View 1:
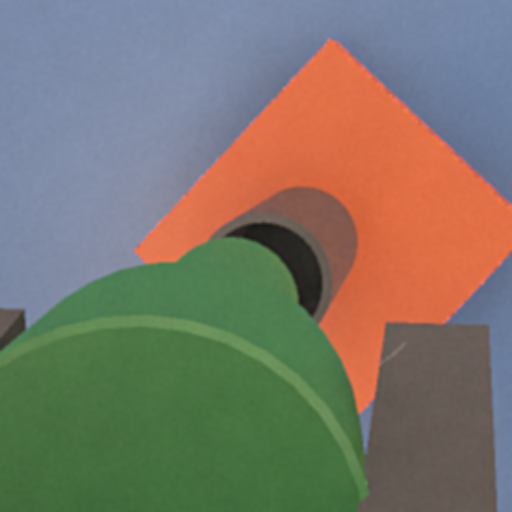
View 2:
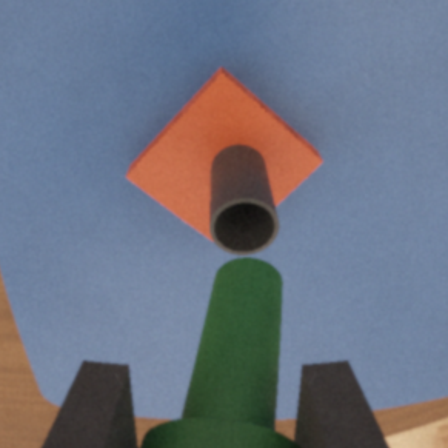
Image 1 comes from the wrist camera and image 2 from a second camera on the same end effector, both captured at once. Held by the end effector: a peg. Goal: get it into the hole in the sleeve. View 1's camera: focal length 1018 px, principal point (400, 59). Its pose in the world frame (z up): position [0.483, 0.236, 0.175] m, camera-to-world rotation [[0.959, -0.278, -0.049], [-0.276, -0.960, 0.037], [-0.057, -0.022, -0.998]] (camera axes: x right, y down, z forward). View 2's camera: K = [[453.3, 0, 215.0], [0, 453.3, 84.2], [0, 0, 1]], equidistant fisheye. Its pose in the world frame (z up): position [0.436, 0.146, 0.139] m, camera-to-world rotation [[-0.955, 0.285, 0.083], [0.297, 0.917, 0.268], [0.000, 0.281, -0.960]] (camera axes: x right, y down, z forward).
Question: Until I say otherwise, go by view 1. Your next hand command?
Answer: Tilt the peg's tail end 8° left, pivoting on its leading end. Shift the peg 1.4 mm down in the image. Then slide it straight in.
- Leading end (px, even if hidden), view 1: (229, 304)
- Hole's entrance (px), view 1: (262, 283)
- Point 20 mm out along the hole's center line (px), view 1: (229, 316)
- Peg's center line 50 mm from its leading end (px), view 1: (171, 458)
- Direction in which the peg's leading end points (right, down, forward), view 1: [-0.09, 0.03, 1.00]
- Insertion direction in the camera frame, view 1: [0.06, 0.02, 1.00]
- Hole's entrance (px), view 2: (244, 228)
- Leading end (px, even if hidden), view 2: (249, 279)
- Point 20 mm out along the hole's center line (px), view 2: (248, 274)
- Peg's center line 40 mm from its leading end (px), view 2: (228, 419)
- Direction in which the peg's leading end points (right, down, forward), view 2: [0.14, -0.29, 0.95]
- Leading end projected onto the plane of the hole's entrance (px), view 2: (244, 232)
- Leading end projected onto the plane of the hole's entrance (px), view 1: (262, 272)
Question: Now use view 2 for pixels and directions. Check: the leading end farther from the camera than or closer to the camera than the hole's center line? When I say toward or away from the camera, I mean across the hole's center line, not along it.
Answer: Farther
